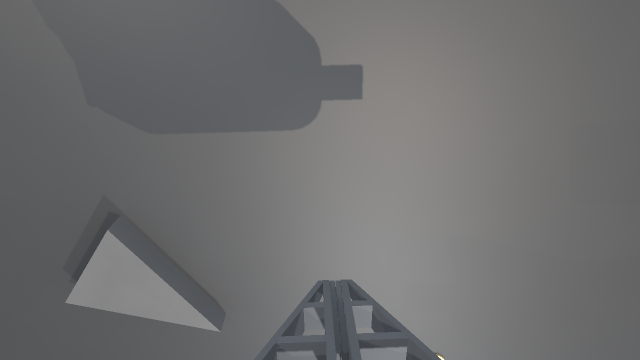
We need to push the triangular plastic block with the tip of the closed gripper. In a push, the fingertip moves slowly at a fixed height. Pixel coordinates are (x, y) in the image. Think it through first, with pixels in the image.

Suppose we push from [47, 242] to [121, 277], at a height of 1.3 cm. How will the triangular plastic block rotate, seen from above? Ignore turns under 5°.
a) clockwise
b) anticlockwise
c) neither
Center of mass: [139, 281]
The line of the push goes through the center of mass.
That leaves almost no lever to turn it.
Answer: c
